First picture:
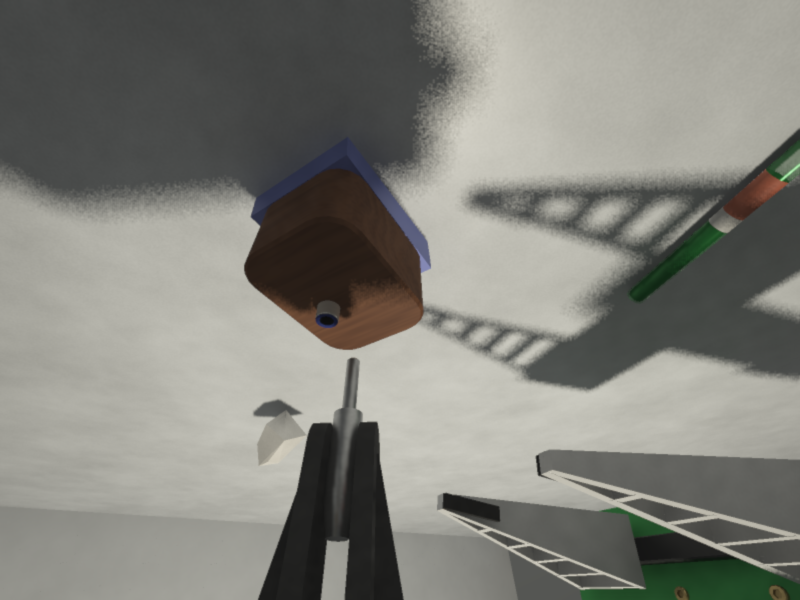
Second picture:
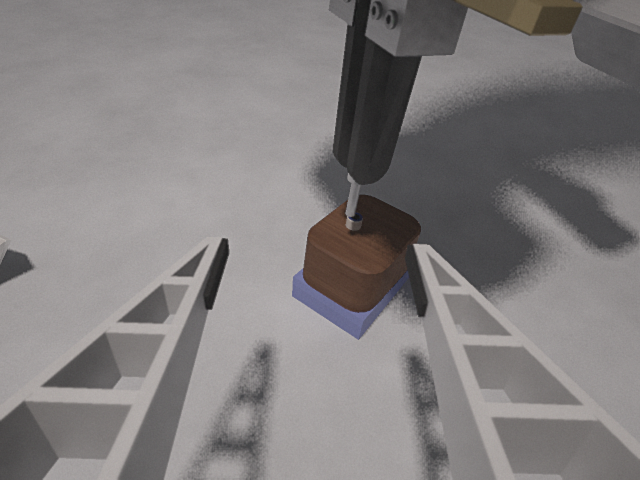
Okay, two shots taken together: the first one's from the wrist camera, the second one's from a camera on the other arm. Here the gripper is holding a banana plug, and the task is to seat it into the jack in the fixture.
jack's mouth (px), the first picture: [326, 320]
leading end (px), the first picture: [353, 359]
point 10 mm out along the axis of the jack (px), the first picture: [322, 347]
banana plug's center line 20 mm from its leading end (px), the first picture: [347, 421]
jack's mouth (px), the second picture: [355, 216]
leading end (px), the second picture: [350, 214]
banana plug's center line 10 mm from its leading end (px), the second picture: [353, 195]
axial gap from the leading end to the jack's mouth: 8.9 mm
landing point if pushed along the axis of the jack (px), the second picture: [346, 230]
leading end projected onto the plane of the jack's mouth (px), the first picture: [355, 336]
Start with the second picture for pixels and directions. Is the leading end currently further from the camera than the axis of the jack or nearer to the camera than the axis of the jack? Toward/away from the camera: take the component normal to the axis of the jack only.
nearer
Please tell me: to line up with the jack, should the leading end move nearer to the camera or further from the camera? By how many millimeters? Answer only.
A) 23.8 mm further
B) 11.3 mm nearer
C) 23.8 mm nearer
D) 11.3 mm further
D
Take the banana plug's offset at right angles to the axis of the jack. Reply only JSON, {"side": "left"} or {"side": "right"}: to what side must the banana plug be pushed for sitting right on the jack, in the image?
{"side": "right"}
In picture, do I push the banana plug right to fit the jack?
Yes
